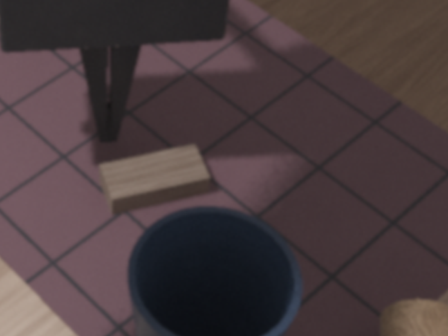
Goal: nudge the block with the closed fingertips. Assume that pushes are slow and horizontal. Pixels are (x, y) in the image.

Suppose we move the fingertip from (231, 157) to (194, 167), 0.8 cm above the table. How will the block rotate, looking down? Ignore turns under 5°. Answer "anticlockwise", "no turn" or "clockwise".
no turn
